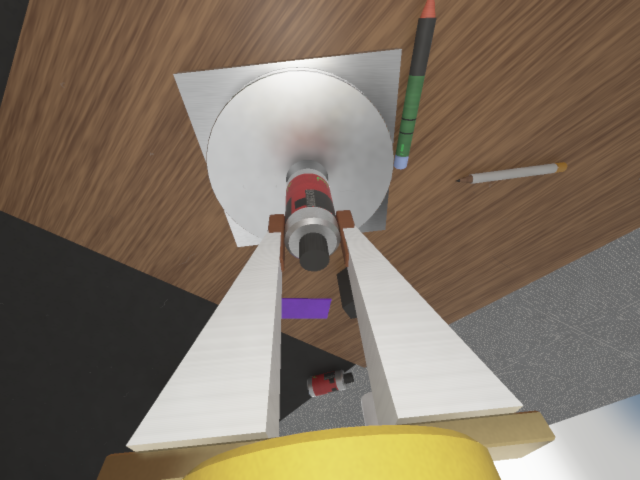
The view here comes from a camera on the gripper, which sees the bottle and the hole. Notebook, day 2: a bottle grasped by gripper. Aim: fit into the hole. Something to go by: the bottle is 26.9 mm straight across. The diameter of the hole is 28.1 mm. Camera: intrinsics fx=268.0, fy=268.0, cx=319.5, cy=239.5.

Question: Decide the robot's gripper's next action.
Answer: It's lined up and straight, so push it straight in.
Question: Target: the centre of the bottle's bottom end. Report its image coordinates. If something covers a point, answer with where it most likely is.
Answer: (307, 187)
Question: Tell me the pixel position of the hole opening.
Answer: (307, 180)
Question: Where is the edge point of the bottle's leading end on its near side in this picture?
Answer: (305, 170)
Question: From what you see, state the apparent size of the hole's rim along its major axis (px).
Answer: 42
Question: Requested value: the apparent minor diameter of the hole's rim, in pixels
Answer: 39
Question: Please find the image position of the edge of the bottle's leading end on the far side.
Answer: (309, 202)
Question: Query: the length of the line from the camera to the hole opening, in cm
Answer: 18.2 cm
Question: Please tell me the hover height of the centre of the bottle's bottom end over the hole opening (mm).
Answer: 10
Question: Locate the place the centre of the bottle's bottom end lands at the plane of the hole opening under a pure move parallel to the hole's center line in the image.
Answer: (306, 180)
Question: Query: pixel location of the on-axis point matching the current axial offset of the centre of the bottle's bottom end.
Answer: (308, 187)
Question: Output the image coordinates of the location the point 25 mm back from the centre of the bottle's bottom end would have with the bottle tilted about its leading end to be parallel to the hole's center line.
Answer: (309, 208)
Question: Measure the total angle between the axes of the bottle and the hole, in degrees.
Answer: 0.1
